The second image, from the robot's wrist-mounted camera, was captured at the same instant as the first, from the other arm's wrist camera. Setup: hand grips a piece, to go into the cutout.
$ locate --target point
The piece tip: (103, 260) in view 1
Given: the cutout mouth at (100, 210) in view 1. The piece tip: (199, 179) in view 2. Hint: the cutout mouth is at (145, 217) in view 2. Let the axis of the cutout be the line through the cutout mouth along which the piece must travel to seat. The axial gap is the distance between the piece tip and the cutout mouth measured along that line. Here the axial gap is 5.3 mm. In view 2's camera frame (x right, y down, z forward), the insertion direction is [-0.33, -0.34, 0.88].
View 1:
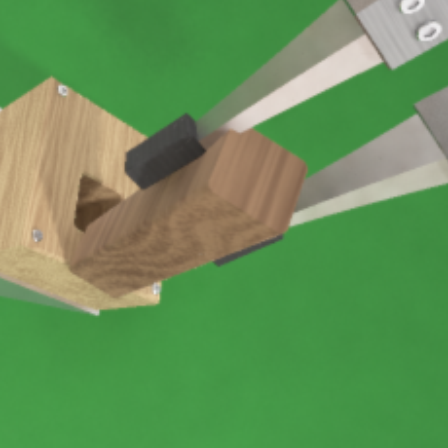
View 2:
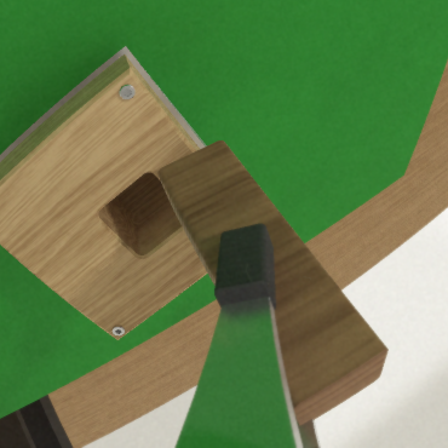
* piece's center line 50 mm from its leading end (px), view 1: (177, 220)
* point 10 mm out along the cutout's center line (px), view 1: (118, 204)
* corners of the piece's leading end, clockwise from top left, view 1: (89, 221), (139, 251), (117, 300), (66, 270)
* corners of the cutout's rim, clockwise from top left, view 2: (95, 215), (150, 170), (194, 218), (141, 259)
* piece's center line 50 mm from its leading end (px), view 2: (269, 286)
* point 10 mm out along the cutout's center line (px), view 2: (148, 230)
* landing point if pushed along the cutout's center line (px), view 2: (196, 174)
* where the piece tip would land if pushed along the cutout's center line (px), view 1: (94, 262)

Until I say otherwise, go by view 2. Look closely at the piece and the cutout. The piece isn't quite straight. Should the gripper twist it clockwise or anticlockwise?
anticlockwise

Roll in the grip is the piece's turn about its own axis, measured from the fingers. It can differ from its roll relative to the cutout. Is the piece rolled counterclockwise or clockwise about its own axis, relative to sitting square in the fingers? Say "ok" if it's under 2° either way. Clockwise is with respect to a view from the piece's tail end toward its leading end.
ok

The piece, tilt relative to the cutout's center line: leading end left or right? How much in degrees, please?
left, 5°

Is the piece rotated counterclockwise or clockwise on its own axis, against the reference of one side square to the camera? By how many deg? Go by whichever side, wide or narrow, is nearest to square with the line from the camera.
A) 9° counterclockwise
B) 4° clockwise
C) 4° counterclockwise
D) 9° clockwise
D

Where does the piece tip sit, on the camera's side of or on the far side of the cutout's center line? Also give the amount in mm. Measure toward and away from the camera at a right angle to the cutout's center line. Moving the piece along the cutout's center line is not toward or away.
camera's side, 9.2 mm

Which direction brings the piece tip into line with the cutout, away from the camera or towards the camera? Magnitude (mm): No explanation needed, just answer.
away, 9.2 mm

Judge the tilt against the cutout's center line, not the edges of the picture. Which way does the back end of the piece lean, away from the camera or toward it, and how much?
Away from the camera, 18 degrees.

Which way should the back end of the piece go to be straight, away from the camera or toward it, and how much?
Toward the camera, 18 degrees.
